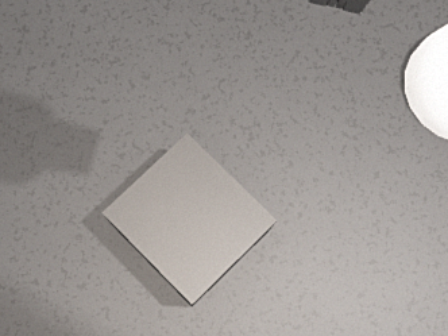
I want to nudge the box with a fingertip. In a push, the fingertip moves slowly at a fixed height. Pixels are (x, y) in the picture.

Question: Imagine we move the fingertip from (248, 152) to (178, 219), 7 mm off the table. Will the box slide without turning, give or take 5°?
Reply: No
